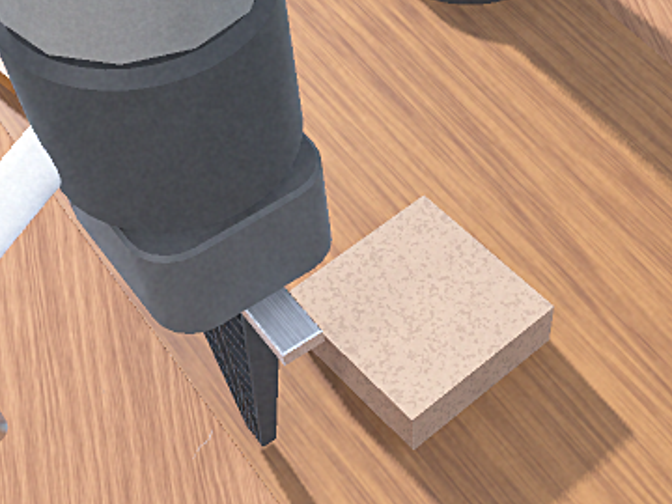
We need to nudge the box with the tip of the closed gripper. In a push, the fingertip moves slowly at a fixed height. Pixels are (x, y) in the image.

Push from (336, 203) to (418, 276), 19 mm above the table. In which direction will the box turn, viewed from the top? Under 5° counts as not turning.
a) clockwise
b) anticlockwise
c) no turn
a
